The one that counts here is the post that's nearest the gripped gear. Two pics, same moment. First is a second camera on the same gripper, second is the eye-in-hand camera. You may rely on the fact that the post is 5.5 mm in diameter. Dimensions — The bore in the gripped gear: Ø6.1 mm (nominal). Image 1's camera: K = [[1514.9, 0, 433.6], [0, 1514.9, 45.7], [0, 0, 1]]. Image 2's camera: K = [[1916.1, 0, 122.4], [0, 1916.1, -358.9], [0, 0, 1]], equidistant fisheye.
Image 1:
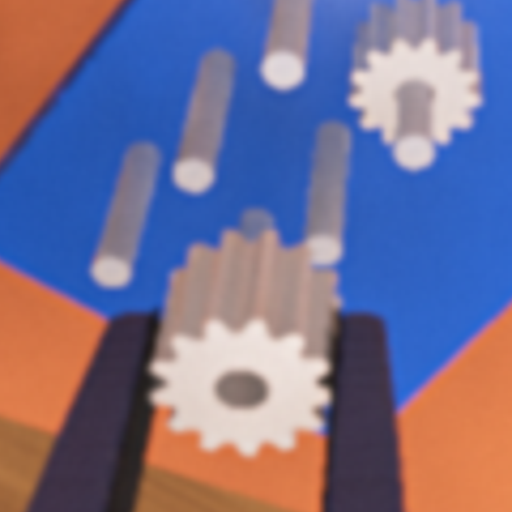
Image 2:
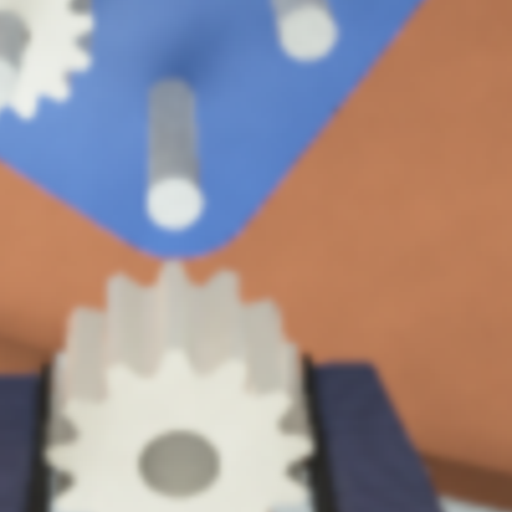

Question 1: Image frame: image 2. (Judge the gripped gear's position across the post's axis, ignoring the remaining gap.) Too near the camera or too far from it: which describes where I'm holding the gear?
Too near the camera.
